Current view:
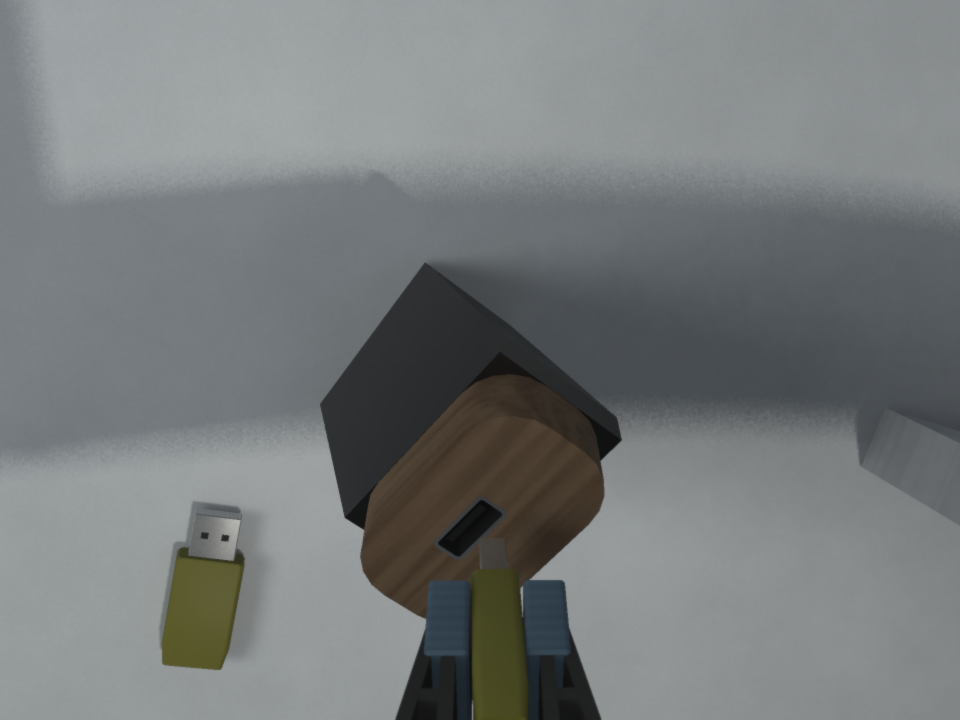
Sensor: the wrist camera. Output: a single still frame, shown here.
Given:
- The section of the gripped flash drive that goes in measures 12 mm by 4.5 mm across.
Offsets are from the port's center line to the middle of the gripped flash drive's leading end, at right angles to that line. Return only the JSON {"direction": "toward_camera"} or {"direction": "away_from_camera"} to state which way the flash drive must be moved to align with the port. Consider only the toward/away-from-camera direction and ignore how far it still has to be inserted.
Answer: {"direction": "toward_camera"}
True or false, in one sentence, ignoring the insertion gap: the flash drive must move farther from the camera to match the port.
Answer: False, it must not move farther from the camera.
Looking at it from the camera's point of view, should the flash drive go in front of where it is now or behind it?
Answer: front
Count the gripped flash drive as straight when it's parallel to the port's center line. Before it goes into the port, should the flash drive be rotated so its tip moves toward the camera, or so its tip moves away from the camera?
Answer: It should be rotated so its tip moves toward the camera.
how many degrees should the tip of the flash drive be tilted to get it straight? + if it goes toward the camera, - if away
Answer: +3°
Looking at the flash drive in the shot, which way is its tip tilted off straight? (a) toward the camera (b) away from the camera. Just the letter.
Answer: b
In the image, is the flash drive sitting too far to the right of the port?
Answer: Yes
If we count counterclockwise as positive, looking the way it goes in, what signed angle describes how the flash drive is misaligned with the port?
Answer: 40°
